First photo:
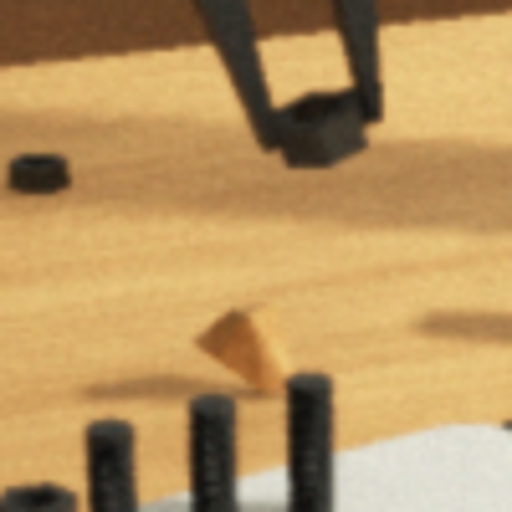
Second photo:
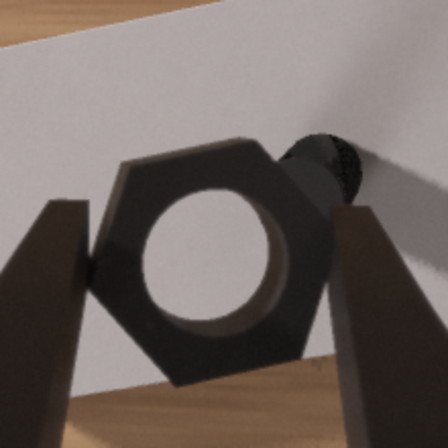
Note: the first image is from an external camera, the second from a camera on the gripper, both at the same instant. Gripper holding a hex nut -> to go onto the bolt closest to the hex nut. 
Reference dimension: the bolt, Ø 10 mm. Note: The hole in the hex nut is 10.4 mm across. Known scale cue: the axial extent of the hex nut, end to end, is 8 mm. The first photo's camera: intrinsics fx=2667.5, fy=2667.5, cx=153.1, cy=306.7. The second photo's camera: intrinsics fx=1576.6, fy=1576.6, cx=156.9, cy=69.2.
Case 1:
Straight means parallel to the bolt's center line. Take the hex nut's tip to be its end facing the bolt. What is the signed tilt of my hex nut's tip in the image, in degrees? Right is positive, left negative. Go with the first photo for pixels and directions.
14°

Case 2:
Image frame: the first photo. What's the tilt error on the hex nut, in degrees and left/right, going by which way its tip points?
14° right

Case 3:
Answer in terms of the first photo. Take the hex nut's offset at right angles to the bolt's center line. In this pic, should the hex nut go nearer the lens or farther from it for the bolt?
Farther

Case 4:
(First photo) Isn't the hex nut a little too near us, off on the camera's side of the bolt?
Yes

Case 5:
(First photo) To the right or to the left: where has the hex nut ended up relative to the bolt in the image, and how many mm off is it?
To the right, 4 mm

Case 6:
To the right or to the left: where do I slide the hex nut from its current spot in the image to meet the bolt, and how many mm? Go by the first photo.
To the left, 4 mm

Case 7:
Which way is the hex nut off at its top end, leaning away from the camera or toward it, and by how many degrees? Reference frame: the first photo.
Toward the camera, 10°
